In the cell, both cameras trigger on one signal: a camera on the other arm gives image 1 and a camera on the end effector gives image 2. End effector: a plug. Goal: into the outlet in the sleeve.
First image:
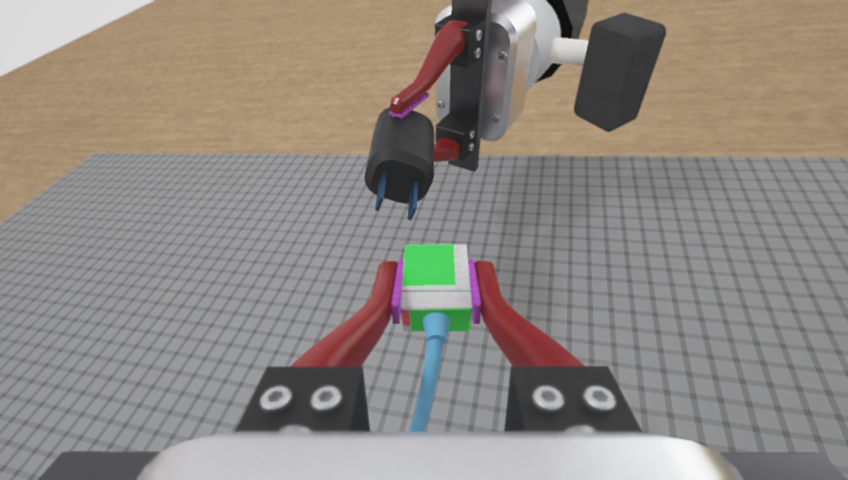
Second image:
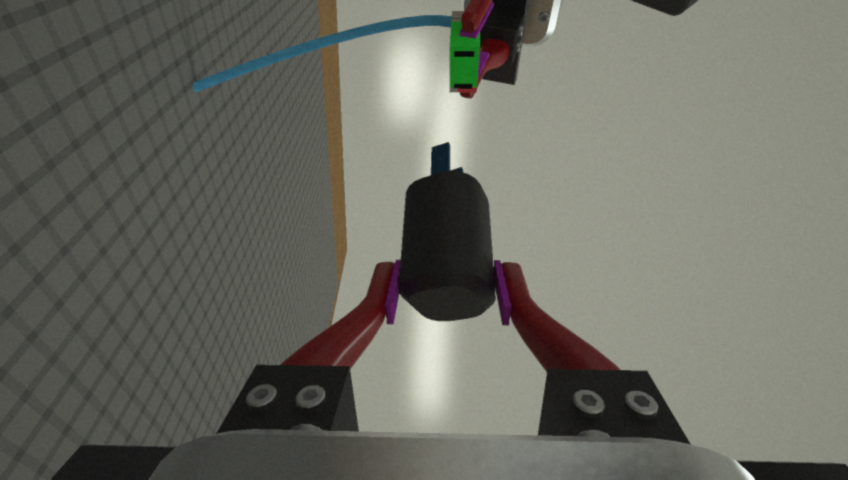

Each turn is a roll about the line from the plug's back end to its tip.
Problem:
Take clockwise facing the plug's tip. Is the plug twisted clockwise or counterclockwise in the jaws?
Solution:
Clockwise
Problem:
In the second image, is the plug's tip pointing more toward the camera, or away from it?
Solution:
Away
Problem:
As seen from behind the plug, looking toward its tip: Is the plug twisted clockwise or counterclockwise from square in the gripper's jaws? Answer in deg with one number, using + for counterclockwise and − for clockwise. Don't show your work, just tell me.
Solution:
22
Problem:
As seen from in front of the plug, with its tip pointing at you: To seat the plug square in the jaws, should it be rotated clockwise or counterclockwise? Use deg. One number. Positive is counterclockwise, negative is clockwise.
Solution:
22
